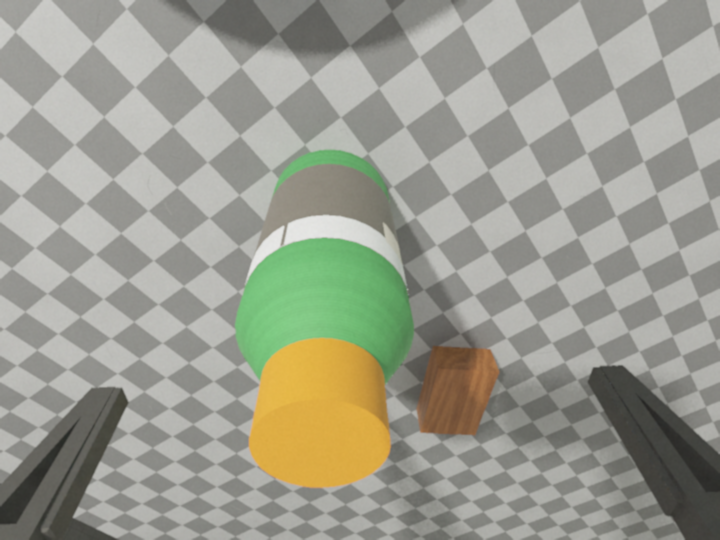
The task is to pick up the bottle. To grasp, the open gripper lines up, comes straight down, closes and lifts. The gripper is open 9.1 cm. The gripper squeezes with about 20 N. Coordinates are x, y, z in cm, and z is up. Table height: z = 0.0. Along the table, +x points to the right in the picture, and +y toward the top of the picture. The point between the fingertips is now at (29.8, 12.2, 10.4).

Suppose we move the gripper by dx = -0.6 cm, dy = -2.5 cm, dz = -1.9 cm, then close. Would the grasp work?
No.

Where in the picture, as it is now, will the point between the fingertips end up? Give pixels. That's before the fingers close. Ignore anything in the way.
(332, 396)

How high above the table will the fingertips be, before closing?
8.4 cm

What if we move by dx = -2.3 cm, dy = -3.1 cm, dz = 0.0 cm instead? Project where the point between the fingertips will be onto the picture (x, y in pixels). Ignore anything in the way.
(261, 479)

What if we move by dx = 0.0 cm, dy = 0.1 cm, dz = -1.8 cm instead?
(356, 320)
